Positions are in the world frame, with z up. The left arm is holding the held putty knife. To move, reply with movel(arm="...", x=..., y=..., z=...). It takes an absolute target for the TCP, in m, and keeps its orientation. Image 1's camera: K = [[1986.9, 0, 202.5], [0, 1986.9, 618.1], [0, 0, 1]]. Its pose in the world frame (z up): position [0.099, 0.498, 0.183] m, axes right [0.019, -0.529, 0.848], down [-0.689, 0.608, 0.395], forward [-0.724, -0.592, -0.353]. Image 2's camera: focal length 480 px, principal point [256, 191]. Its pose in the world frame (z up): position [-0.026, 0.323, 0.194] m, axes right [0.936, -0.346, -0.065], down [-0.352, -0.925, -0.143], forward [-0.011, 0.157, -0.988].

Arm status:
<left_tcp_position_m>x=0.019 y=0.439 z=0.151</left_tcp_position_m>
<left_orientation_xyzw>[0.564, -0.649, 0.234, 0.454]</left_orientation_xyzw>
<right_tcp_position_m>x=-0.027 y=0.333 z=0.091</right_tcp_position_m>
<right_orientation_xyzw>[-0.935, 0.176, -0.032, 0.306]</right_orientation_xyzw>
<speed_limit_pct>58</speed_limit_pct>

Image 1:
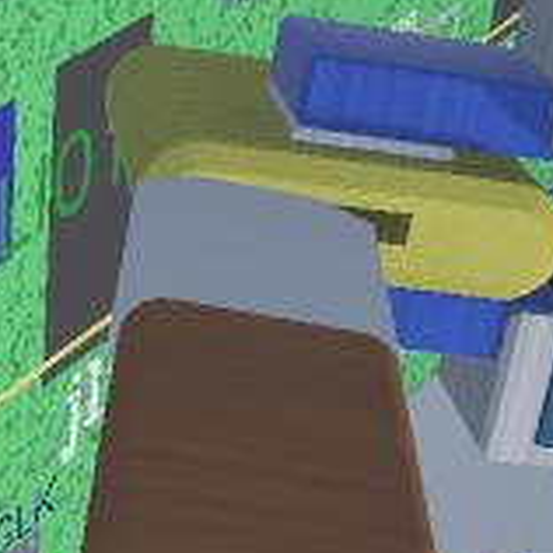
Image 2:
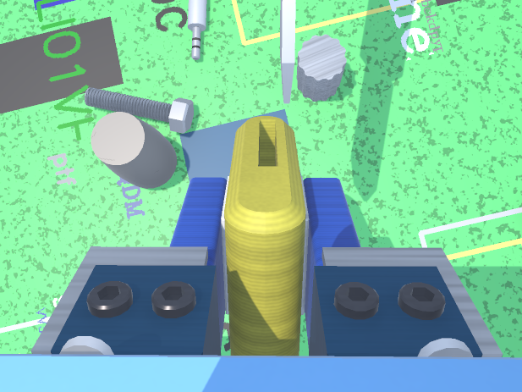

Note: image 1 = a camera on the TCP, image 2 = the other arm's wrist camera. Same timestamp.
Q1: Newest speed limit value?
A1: 58%
